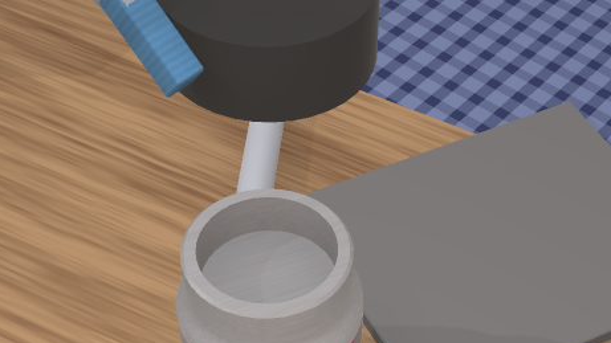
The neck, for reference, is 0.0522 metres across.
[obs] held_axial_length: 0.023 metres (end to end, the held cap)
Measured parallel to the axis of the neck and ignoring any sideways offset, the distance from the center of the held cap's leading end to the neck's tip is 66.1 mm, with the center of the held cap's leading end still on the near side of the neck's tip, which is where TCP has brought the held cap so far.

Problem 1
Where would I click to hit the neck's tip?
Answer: (267, 248)

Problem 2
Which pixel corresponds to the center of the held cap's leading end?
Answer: (269, 49)

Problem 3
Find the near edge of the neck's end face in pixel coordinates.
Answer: (270, 313)

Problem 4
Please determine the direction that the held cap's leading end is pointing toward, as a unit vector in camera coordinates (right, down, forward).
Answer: [-0.05, 0.57, 0.82]

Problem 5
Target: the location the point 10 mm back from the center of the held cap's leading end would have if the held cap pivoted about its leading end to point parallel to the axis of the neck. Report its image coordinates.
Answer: (268, 17)

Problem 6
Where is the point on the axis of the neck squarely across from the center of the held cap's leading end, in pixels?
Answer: (256, 73)

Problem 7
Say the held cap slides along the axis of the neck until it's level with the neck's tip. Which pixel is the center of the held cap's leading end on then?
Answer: (278, 225)

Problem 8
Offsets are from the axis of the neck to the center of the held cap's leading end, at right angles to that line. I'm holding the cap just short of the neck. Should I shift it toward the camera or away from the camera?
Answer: I should shift it toward the camera.

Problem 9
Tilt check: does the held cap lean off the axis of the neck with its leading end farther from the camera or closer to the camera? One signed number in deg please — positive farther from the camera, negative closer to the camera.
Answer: 0

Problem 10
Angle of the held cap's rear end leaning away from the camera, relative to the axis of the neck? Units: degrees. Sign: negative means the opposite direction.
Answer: 0

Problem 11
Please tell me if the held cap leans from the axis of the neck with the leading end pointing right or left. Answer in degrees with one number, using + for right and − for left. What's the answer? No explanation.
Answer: 0

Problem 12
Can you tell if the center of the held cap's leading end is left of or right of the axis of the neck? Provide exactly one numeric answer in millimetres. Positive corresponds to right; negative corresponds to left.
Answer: 3.6

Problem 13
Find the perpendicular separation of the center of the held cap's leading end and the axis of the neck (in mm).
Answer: 9.9 mm
